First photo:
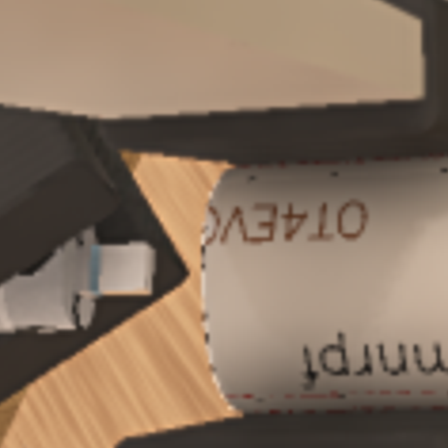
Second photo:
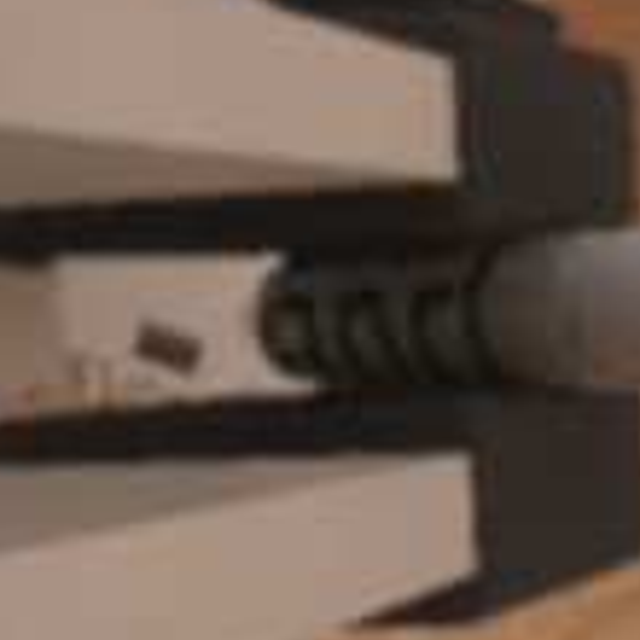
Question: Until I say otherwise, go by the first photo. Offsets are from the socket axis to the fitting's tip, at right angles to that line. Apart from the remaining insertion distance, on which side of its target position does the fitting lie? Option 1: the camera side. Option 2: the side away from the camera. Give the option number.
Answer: 1
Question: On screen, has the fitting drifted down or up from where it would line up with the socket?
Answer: Up
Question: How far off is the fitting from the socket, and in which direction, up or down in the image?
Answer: 1 mm up
